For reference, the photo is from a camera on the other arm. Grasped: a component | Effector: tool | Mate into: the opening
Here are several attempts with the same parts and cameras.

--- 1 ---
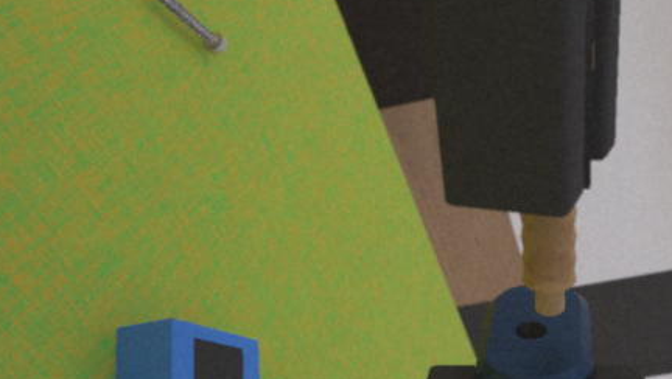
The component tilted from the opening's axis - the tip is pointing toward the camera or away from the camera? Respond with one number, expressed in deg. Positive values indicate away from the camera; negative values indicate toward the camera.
0

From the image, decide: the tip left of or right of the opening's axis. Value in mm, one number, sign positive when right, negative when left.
3

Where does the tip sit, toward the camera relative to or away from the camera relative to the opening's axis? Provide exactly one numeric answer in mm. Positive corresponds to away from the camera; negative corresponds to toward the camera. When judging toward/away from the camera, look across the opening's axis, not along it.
-1

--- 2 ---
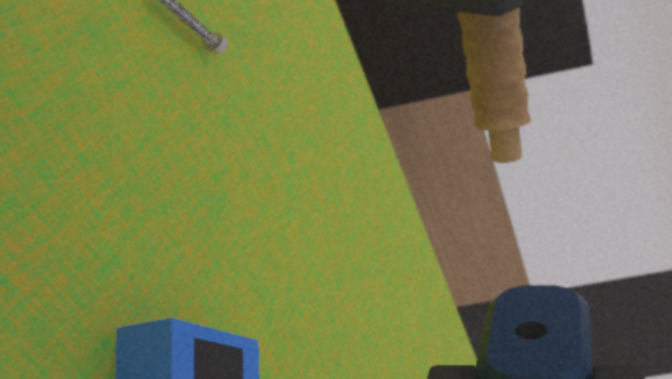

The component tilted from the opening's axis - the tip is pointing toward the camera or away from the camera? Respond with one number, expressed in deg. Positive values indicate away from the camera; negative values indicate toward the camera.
-2

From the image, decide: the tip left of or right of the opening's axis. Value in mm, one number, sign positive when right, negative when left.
-3

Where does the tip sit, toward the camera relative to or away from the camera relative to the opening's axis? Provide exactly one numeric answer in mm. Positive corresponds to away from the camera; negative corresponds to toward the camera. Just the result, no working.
8

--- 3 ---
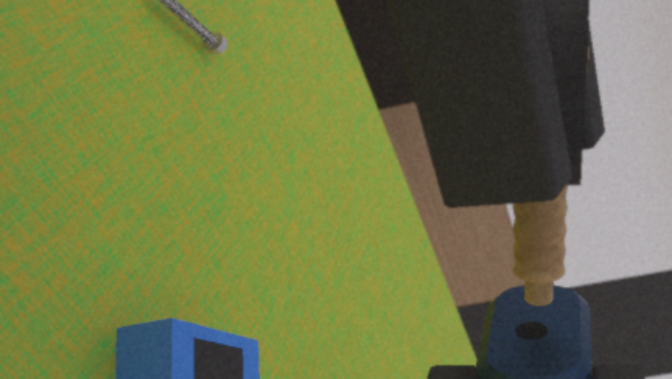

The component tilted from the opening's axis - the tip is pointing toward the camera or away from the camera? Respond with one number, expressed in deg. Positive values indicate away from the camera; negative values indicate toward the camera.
0

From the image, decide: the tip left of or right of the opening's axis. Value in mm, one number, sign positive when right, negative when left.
2

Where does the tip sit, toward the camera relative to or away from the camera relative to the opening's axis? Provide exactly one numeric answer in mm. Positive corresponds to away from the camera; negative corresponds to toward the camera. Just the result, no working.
4

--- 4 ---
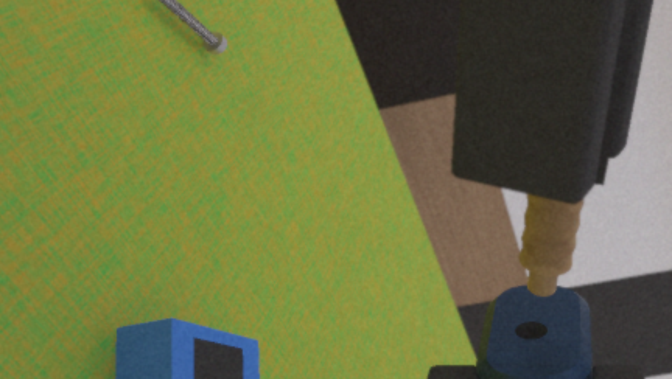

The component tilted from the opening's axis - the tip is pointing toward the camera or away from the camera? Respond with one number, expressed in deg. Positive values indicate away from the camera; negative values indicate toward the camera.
7

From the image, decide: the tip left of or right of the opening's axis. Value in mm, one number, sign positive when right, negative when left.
2

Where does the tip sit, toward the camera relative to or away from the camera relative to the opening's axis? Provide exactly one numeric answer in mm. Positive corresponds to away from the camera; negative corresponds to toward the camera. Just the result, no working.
2
